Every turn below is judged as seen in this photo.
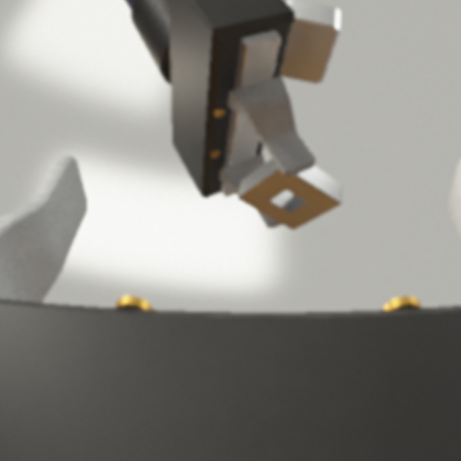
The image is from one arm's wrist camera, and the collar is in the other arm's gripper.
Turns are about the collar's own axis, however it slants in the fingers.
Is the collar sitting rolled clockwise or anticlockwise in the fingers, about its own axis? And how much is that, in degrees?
Clockwise, 28 degrees

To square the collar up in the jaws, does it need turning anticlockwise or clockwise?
Anticlockwise
